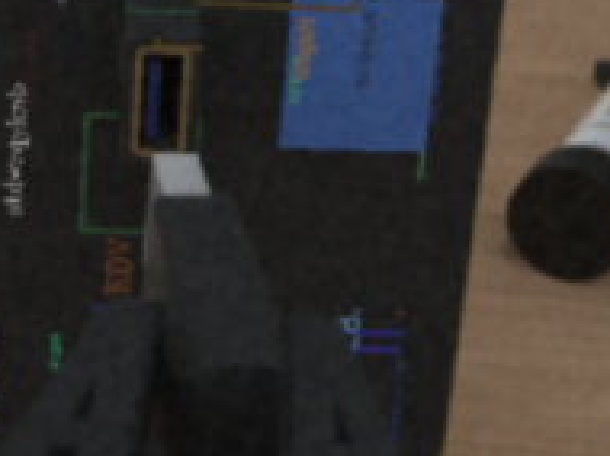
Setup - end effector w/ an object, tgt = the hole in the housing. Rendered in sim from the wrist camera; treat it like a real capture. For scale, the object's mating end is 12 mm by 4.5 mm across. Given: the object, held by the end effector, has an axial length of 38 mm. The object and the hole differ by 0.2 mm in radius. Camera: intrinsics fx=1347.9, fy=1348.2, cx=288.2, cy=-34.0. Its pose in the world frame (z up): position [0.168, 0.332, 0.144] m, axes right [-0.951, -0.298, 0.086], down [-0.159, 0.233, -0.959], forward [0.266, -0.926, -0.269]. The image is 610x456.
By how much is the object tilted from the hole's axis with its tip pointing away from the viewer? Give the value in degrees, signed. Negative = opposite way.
-1
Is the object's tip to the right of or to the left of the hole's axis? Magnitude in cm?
0.00 cm
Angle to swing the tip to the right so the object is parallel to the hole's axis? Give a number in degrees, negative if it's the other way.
5
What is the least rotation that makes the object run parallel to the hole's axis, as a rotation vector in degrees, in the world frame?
[0, 0, -5]
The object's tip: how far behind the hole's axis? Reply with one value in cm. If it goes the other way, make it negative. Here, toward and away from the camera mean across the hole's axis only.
0.00
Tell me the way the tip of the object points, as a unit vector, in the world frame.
[0.49, -0.87, 0.01]
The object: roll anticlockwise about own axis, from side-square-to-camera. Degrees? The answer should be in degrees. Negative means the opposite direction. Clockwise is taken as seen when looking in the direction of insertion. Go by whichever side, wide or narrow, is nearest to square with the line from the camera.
-19
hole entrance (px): (160, 102)
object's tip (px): (170, 208)
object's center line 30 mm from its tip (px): (218, 382)
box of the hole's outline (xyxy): [137, 52, 184, 150]
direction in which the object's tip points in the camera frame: [-0.21, -0.29, 0.94]
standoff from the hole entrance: 2.81 cm
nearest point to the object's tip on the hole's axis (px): (170, 208)
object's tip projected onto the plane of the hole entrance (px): (160, 102)
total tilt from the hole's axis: 5°
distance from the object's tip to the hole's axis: 0.00 cm
